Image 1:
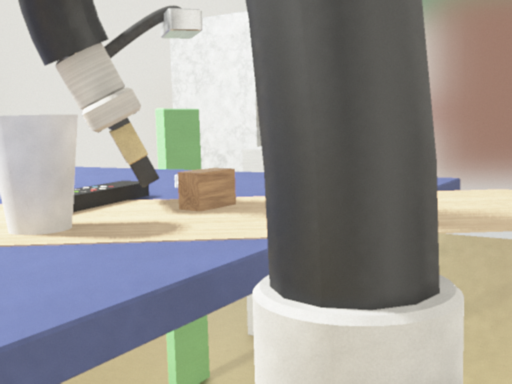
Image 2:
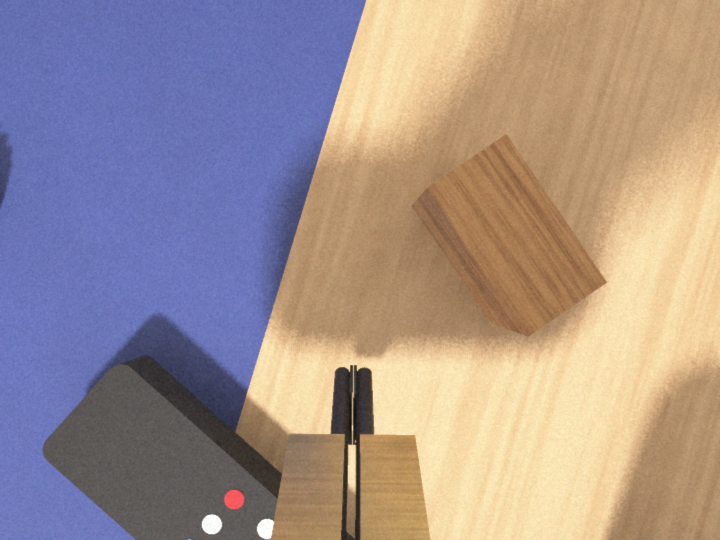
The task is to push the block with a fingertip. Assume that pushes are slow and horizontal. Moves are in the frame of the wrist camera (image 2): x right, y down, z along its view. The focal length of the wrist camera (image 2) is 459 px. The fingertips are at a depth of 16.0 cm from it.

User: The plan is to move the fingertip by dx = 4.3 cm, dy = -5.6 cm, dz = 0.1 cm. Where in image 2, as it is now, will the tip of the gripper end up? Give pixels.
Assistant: (475, 230)

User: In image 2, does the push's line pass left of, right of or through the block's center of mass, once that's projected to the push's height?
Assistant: Left of it

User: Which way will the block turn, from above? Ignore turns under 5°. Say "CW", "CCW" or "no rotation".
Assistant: CW

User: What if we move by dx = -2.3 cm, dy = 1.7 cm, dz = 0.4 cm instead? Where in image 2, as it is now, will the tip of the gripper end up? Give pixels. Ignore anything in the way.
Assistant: (288, 434)

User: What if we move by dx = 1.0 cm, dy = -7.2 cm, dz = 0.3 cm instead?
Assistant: (382, 185)

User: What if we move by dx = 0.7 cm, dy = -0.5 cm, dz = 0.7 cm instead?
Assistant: (373, 371)
